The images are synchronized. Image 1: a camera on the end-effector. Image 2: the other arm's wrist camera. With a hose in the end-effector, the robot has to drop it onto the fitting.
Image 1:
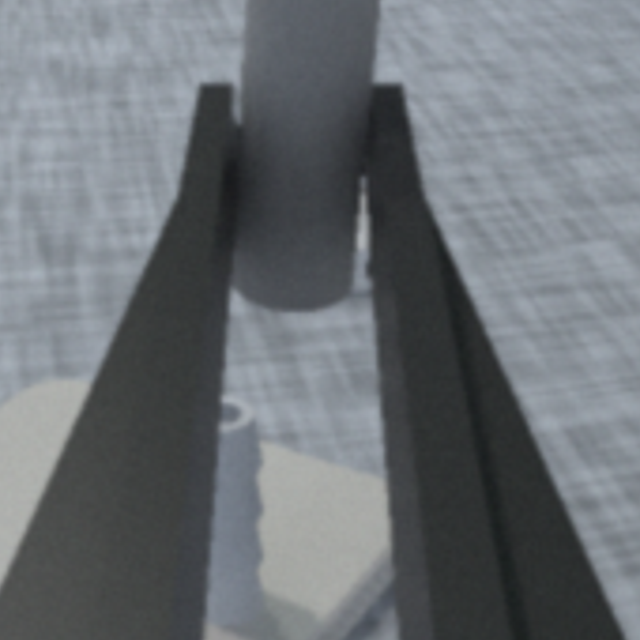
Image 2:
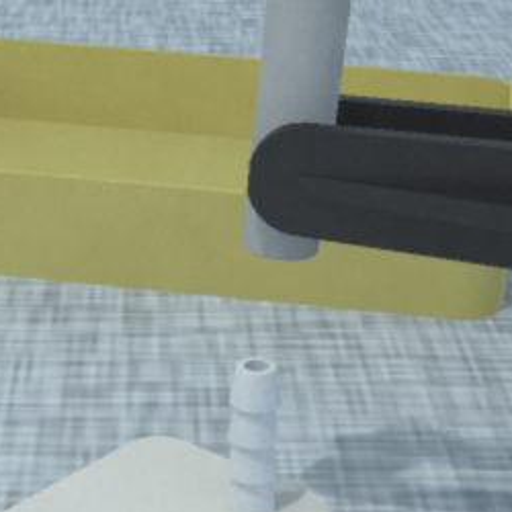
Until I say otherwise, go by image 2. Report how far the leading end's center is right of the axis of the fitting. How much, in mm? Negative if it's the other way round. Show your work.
Leading end at (279, 248), fitting at (256, 365)
Gap along the axis ≈ 18.0 mm
Pushed straight on, it lands at (274, 348)
Its miss has a component of 17.5 px right
Scale that way ≈ 5.89 px/mm
Offset = 17.5 / 5.89 = 3.0 mm
=> 3.0

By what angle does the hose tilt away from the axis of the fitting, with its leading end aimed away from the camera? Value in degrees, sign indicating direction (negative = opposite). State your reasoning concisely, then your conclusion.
If it were straight, the hose would be seen about 69° from end-on
It's seen about 72° from end-on
Its top leans 72 - 69 = 3° away from the camera, so its leading end points toward the camera
=> -3

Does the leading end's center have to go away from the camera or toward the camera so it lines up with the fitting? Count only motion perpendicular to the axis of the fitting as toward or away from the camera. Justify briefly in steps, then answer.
Image 2: leading end at (279, 248), fitting at (256, 365)
Image 1: leading end at (291, 281), fitting at (222, 413)
Let g be the gap along the axis, d the offset away from image 2's camera, and s the offset to the right in image 2
s ≈ 3.0 mm
In image 2 it looks 19.3 mm out along the axis: 0.9 g + 0.43 d = 19.3
In image 1 it looks 7.2 mm across the axis (right is positive): 1.0 d + 0.05 s = 7.2
Solving: g = 18.1 mm, d = 7.0 mm
=> toward
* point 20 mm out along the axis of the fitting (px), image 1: (219, 253)
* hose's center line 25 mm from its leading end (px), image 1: (308, 59)
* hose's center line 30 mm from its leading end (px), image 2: (302, 59)
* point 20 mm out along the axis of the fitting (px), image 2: (261, 251)
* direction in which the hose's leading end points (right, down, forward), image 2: [-0.11, 0.85, 0.51]
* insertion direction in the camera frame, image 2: [-0.04, 0.83, 0.56]
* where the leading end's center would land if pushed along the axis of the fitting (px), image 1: (290, 425)

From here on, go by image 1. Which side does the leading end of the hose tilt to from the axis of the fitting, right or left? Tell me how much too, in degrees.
left, 4 degrees

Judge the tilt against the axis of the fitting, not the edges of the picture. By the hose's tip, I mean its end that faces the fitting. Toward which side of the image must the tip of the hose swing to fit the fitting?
Right
